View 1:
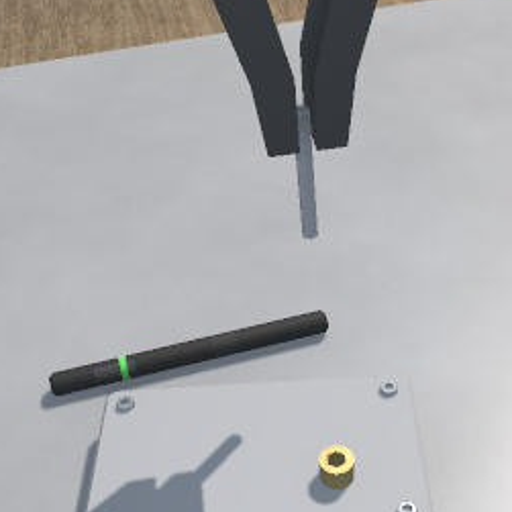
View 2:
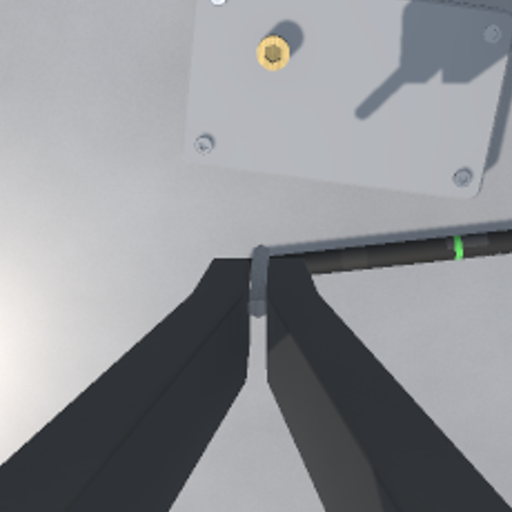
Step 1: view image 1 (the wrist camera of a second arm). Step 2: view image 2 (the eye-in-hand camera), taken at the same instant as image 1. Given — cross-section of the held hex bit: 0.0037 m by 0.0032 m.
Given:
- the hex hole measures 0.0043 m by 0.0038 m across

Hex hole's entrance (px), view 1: (336, 459)
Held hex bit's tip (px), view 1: (310, 234)
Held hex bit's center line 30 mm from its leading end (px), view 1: (301, 116)
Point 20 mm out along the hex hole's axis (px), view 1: (333, 395)
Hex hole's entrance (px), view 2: (273, 53)
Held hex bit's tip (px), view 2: (261, 252)
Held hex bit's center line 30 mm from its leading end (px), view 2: (258, 305)
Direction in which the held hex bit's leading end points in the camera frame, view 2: [-0.02, -0.34, 0.94]
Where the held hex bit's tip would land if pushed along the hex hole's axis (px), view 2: (265, 208)
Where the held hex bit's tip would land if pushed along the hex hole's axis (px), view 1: (316, 341)
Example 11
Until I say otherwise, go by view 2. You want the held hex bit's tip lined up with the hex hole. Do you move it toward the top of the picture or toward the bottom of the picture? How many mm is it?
Up, 35.6 mm
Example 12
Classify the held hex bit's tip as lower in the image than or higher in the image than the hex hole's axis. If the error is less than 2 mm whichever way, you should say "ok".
Lower
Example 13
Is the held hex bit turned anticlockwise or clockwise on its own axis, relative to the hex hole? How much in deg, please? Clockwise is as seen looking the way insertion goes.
Unclear from this view: probably between 8.0 deg clockwise and 22.0 deg anticlockwise. I'd look again from closer, or from another side.
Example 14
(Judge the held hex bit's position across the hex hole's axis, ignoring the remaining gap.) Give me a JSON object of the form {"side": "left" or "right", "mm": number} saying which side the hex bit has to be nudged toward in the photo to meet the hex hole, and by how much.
{"side": "right", "mm": 2.1}
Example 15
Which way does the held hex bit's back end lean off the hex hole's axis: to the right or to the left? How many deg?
Right, 0.8 deg
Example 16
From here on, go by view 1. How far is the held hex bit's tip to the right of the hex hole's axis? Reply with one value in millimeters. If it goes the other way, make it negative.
-3.0
